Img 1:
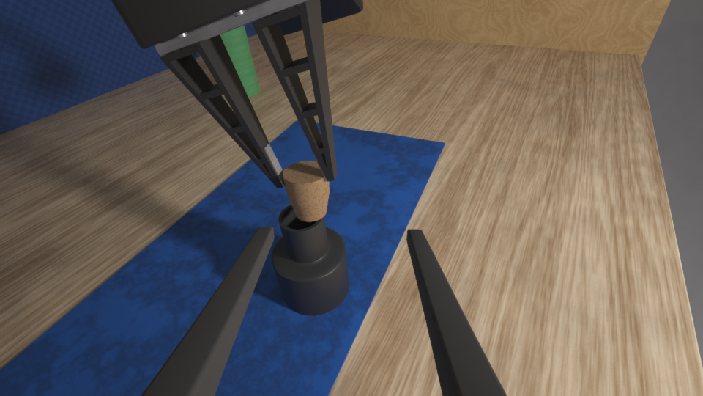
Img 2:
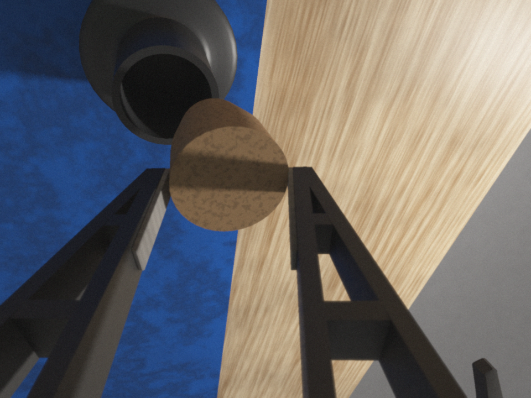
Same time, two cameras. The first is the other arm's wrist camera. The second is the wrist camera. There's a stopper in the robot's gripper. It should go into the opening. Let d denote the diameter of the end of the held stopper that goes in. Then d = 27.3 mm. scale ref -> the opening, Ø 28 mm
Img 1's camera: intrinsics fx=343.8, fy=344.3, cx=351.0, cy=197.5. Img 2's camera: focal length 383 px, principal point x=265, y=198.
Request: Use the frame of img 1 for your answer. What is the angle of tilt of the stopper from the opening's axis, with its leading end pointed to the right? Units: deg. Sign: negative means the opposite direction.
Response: -2
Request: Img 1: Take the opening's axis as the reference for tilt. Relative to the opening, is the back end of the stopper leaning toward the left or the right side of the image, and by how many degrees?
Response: Toward the right side, 2 degrees
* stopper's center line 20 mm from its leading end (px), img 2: x=223, y=160
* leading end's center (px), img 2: x=214, y=130
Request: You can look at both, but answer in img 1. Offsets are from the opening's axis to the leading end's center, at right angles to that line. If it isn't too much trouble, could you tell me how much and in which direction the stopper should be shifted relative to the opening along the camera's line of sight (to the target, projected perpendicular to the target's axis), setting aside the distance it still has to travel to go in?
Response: 12 mm away from the camera
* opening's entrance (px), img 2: x=167, y=99
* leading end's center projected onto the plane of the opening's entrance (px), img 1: x=313, y=224
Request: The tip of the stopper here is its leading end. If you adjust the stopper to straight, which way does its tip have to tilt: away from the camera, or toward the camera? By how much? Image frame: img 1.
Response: Away from the camera, 4 degrees
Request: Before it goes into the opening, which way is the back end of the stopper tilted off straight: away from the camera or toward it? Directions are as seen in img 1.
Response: The back end is tilted 4° away from the camera.
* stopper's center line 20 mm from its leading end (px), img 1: x=308, y=187
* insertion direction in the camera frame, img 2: [-0.24, -0.60, 0.76]
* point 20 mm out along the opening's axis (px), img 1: x=296, y=194
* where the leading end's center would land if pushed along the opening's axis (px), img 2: x=209, y=114
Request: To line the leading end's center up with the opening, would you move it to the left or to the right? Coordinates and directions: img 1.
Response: left
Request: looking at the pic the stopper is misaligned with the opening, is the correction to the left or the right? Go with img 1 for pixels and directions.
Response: to the left
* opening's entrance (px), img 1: x=301, y=215
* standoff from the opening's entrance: 12 mm
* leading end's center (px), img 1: x=311, y=212
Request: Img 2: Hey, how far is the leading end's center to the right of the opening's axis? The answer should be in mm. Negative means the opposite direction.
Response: 12
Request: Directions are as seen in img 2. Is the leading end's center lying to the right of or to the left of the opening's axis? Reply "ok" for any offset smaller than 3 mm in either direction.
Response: right
